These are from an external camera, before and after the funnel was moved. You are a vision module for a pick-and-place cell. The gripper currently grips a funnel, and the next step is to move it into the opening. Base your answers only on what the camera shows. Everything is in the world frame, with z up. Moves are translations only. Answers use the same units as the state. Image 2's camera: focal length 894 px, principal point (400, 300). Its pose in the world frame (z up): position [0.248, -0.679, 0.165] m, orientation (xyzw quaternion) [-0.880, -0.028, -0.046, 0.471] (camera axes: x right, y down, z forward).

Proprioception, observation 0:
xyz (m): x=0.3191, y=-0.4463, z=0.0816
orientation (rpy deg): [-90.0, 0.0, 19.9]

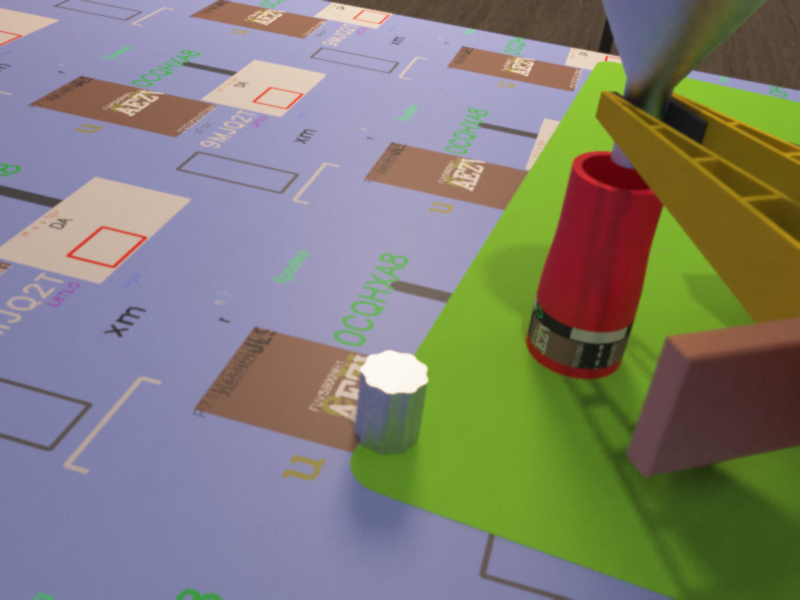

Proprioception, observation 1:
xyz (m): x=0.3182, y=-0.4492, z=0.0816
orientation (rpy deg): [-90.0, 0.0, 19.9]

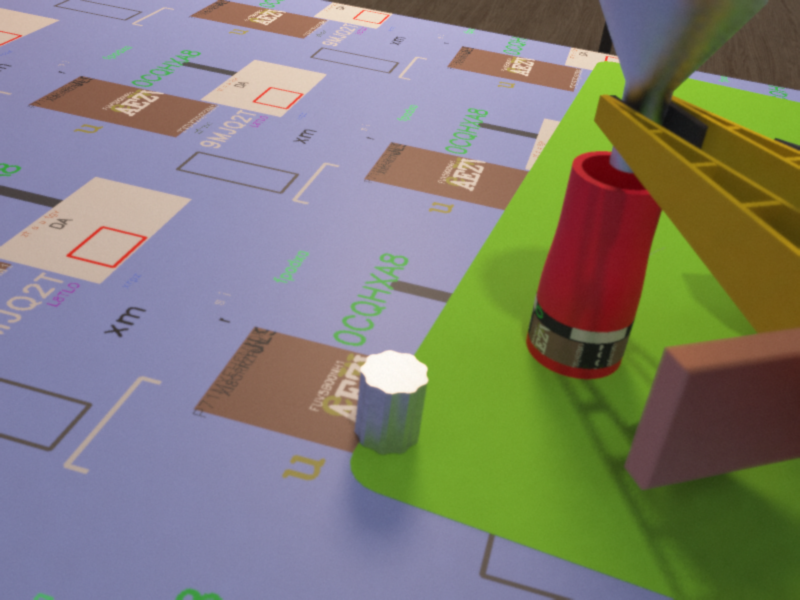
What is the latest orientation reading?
[-90.0, 0.0, 19.9]
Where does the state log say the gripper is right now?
x=0.3182, y=-0.4492, z=0.0816
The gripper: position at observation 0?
x=0.3191, y=-0.4463, z=0.0816
